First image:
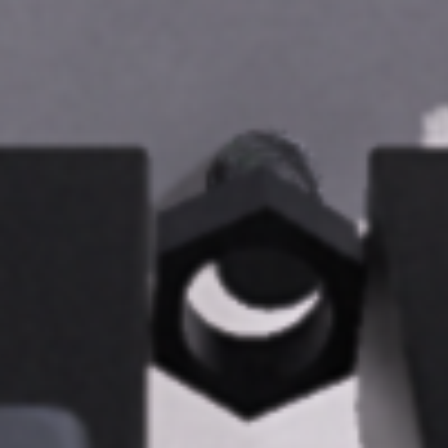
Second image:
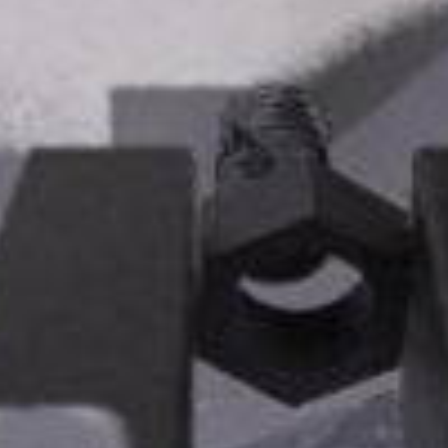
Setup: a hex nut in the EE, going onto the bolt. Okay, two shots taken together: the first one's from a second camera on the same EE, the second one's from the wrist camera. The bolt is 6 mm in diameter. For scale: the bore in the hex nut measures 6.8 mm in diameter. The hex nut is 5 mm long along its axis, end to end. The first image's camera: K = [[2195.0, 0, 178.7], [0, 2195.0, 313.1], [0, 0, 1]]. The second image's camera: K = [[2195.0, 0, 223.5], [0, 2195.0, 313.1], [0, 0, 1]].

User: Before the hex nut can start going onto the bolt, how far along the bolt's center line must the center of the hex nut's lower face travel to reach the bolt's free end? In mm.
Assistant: 1.1 mm
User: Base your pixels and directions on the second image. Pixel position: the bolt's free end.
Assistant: (277, 239)
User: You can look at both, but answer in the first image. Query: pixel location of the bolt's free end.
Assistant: (272, 260)
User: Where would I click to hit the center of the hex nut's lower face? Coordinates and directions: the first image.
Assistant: (252, 270)
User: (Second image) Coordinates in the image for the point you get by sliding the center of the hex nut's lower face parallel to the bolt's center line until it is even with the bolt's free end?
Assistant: (297, 237)
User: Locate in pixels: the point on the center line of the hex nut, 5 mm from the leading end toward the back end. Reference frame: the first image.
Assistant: (257, 315)
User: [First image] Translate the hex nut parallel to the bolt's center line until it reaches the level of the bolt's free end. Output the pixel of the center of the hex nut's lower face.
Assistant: (251, 261)
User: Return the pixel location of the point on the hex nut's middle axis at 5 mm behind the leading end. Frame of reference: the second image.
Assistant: (302, 313)
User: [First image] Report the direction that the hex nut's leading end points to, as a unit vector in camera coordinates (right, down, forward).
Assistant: [-0.01, -0.43, 0.90]
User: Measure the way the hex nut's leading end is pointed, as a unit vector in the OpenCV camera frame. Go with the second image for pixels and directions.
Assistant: [-0.01, -0.60, 0.80]
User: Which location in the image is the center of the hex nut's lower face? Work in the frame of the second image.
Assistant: (298, 250)
